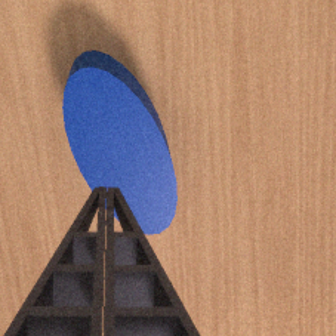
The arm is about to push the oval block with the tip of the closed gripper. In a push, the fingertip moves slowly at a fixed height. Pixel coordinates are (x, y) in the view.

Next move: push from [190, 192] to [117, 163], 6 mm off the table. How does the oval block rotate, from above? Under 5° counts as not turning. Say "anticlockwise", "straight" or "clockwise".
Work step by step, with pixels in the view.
In the view, it goes mostly left.
The center of mass is at [121, 141]. Projected to the push's height, it's at [121, 132].
The push's line passes below the center of mass.
Pushing left, below the center of mass, turns it clockwise.
Answer: clockwise
